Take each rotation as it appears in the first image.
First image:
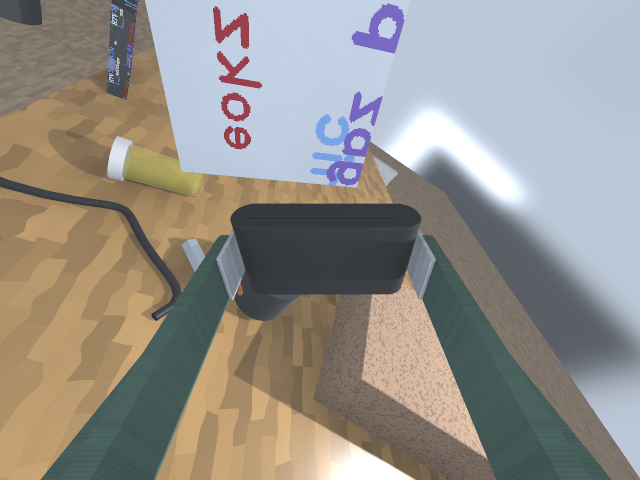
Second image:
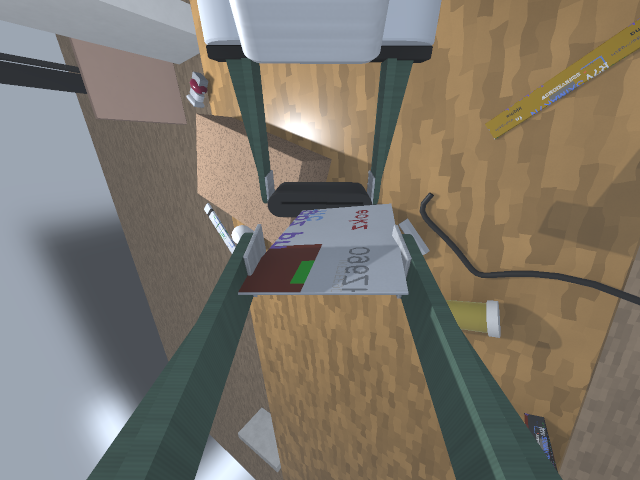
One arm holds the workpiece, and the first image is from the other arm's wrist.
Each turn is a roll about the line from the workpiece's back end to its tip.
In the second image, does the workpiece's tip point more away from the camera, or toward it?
Away
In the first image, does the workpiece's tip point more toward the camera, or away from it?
Away
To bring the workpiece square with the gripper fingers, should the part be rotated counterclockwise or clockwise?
Clockwise
